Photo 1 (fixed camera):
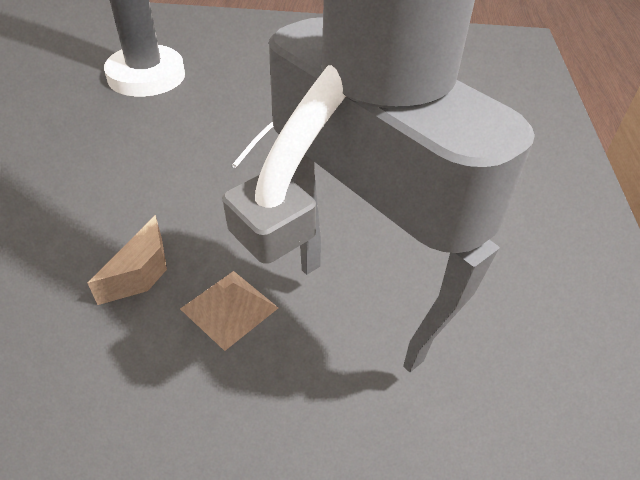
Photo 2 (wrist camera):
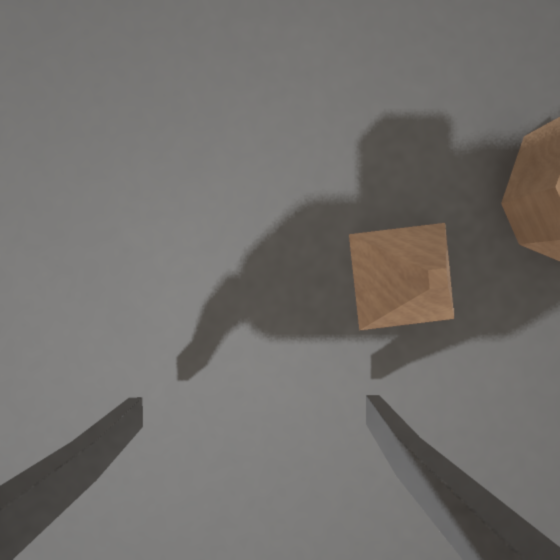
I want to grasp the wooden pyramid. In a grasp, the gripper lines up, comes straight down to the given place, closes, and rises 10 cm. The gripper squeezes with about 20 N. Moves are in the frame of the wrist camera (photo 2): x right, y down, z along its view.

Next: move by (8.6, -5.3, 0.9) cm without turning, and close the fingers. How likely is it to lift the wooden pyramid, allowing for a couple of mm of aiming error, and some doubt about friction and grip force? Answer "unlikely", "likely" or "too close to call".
too close to call

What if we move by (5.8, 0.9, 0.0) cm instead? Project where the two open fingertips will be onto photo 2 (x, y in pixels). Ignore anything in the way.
(274, 433) and (496, 430)

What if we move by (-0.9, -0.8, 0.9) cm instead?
(135, 384) and (341, 383)

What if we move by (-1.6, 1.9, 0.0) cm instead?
(105, 454) and (328, 452)

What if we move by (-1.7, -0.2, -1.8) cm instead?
(67, 433) and (335, 430)

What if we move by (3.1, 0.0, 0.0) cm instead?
(213, 412) and (435, 410)

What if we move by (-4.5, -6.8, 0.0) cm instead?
(40, 256) and (264, 255)
